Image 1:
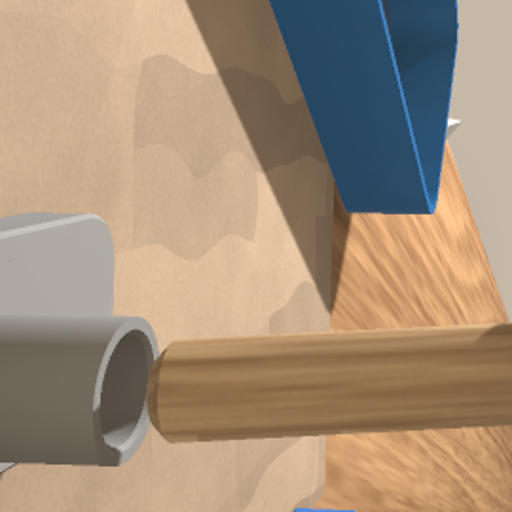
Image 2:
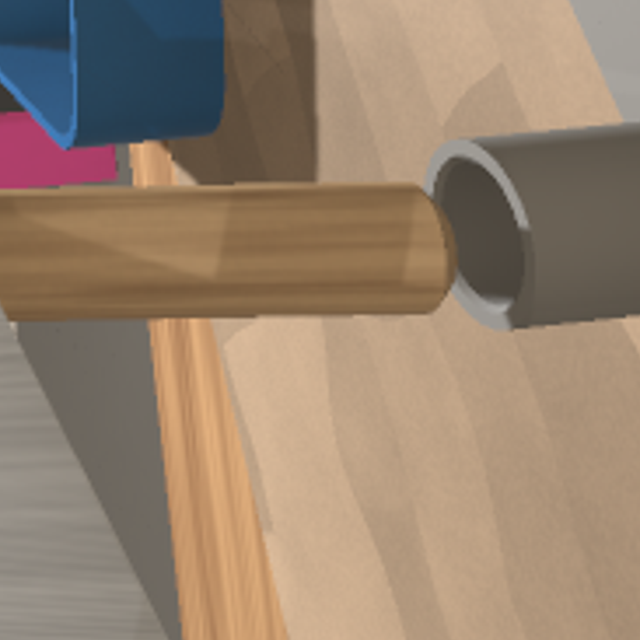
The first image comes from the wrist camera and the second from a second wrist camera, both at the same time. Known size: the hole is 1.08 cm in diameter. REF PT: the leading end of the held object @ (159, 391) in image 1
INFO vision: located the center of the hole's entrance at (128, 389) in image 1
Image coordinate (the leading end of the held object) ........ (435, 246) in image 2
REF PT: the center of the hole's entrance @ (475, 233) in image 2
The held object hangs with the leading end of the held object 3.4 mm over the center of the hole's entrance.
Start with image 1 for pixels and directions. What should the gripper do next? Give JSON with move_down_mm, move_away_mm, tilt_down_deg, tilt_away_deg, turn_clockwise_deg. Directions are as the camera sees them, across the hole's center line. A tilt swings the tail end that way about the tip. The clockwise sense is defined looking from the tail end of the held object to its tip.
{"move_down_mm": -0.1, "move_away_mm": 0.7, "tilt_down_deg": 4, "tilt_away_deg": -4, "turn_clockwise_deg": 0}
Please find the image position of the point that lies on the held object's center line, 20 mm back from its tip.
(360, 381)
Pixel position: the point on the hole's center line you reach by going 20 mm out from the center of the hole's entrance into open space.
(324, 395)
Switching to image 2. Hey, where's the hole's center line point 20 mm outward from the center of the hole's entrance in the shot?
(225, 258)
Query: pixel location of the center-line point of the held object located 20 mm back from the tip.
(174, 251)
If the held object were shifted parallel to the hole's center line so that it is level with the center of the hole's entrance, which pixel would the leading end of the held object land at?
(478, 241)
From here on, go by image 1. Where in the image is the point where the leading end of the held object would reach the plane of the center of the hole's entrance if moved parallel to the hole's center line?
(125, 390)
